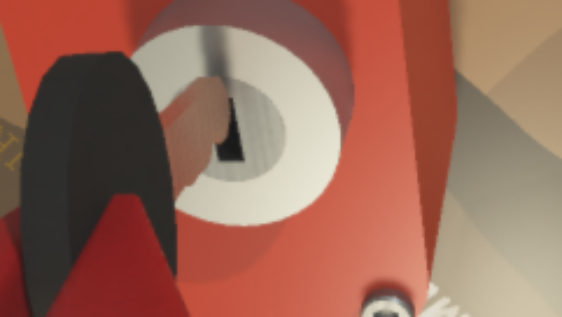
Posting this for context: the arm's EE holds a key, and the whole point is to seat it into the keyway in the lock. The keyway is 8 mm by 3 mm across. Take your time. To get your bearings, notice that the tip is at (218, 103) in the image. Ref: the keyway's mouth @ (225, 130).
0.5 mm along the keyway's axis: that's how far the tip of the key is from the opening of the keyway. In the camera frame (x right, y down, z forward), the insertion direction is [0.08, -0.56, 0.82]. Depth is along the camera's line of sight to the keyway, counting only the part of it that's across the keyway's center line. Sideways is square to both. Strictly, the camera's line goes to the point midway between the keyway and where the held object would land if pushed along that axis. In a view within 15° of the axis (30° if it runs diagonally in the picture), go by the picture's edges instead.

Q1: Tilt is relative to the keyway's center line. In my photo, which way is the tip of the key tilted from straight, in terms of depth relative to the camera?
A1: Away from the camera

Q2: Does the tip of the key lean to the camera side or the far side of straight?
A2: It leans to the far side, by 15°.

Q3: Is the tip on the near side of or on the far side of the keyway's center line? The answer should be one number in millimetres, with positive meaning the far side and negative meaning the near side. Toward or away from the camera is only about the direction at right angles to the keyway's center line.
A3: -3.1

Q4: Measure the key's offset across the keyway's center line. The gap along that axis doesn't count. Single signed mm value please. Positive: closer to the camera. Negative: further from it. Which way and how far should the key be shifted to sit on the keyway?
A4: -3.1

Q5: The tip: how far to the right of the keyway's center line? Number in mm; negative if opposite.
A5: -1.8

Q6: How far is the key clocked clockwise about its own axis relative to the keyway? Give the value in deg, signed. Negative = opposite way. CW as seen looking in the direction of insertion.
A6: -1

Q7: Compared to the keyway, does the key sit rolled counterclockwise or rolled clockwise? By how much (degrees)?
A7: Counterclockwise, 1°

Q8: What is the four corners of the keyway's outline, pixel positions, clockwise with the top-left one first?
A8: (205, 98), (232, 97), (245, 161), (218, 161)

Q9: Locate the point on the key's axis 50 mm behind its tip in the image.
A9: (66, 271)

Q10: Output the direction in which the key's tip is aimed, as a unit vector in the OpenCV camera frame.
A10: [0.03, -0.32, 0.95]

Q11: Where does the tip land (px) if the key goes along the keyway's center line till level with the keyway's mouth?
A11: (220, 101)

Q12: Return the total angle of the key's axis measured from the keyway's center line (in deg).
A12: 16°
